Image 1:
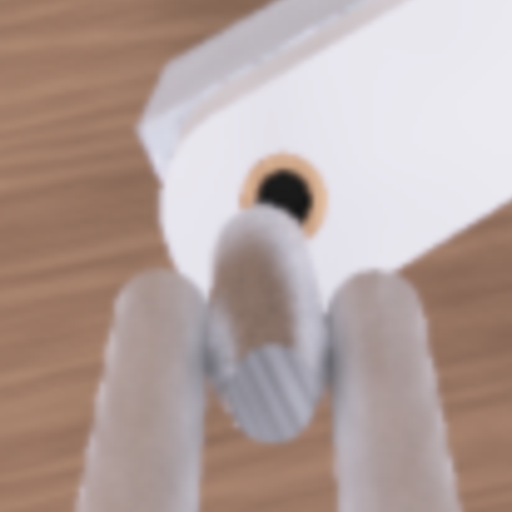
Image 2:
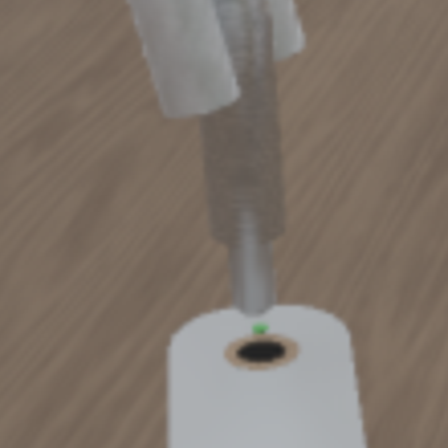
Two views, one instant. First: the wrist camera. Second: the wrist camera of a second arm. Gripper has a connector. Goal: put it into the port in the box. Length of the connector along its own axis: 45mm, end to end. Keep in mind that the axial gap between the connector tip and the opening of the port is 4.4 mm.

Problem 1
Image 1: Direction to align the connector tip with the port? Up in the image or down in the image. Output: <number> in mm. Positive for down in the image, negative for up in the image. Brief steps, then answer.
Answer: Leading end at [259, 231], port at [283, 200]
Gap along the axis ≈ 4.4 mm
Pushed straight in, it lands at [258, 221]
Its miss has a component of 20.5 px down in the image
Scale that way ≈ 10.29 px/mm
Offset = 20.5 / 10.29 = 2.0 mm
Answer: -2.0

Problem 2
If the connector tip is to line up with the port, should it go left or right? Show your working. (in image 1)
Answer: Leading end at [259, 231], port at [283, 200]
Gap along the axis ≈ 4.4 mm
Pushed straight in, it lands at [258, 221]
Its miss has a component of 24.9 px left
Scale that way ≈ 9.41 px/mm
Offset = 24.9 / 9.41 = 2.6 mm
Answer: right
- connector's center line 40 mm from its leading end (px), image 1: [270, 367]
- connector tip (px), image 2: [254, 308]
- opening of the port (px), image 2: [261, 351]
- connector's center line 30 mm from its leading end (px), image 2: [236, 83]
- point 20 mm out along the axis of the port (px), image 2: [251, 204]
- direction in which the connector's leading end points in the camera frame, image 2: [0.07, 0.88, 0.48]
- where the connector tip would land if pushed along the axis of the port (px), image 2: [257, 340]
